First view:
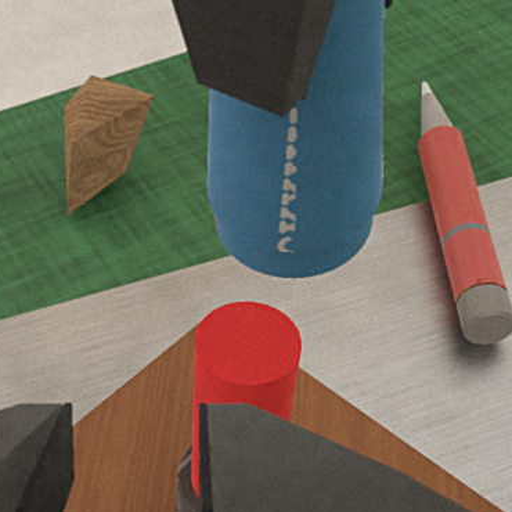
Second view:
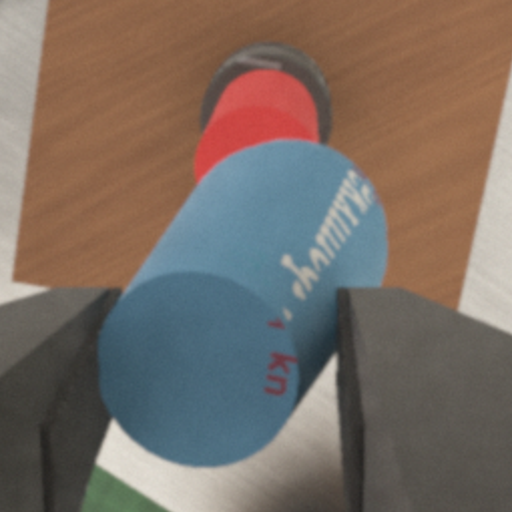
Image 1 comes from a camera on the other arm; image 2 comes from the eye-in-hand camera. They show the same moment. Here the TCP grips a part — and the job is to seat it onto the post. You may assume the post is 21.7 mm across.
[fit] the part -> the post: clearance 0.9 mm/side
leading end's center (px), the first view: [293, 215]
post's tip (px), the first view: [248, 341]
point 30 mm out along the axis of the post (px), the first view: [258, 235]
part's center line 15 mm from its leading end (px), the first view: [294, 157]
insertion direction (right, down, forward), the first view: [-0.01, 0.62, 0.78]
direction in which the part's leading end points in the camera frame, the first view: [0.08, 0.52, 0.85]
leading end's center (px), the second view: [292, 232]
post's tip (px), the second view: [257, 168]
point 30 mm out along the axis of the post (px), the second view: [250, 207]
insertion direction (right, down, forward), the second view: [0.00, -0.23, 0.97]
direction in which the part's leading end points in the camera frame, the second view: [0.15, -0.22, 0.96]
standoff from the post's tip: 31.7 mm
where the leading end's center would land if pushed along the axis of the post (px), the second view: [293, 187]
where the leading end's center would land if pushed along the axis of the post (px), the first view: [278, 328]

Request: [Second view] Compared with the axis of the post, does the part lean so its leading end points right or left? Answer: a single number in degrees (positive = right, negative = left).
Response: +9

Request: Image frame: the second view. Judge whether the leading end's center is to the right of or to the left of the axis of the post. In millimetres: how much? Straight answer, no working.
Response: right, 6.3 mm

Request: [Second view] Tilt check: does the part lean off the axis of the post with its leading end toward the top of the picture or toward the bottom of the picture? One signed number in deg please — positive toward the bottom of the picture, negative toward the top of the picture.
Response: +1

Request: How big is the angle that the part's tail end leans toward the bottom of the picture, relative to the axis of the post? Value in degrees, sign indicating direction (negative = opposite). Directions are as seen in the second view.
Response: -1

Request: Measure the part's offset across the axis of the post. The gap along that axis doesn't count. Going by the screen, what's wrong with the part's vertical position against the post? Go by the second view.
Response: It's low

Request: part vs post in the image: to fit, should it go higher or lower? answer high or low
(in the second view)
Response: high
